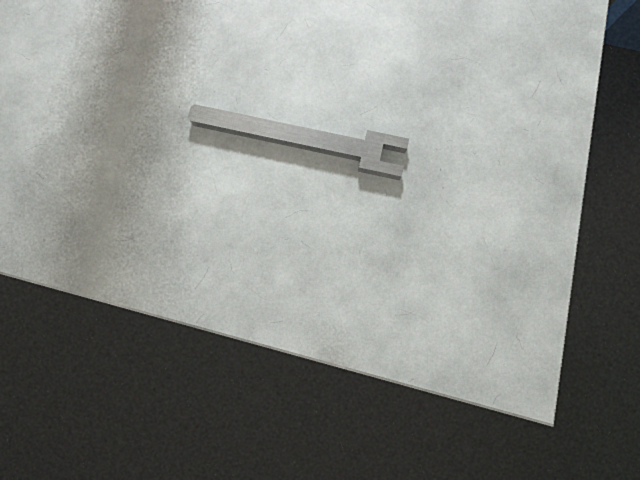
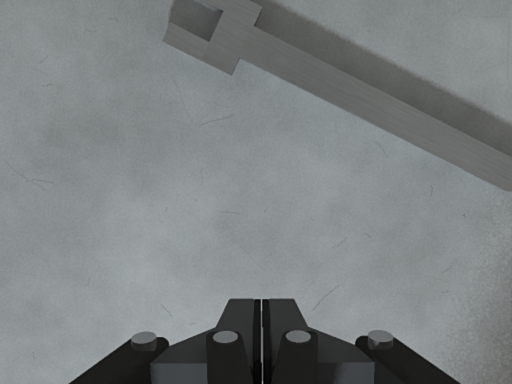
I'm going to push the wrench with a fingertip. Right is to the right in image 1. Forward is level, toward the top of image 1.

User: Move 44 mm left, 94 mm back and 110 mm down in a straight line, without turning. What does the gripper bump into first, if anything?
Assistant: Nothing
